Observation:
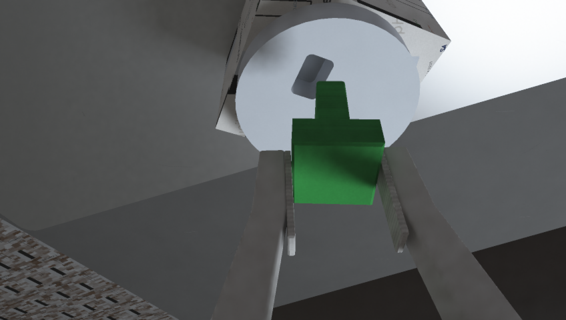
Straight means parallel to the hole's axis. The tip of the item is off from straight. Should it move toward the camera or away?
toward

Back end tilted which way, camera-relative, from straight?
Toward the camera.

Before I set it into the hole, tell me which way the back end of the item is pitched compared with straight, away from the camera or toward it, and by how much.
Toward the camera by 2.2°

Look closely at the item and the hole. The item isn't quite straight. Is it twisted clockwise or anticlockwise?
anticlockwise

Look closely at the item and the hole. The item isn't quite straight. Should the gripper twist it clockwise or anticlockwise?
clockwise

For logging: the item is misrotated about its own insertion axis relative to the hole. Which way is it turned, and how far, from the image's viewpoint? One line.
counterclockwise 22.5 degrees

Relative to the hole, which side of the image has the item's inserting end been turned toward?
Right

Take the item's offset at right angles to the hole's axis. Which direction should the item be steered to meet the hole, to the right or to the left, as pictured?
It should be steered to the left.

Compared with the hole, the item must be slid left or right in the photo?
Left

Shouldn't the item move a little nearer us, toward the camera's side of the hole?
No

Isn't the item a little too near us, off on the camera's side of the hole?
Yes

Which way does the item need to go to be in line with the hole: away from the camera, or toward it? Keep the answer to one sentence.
It needs to go away from the camera.
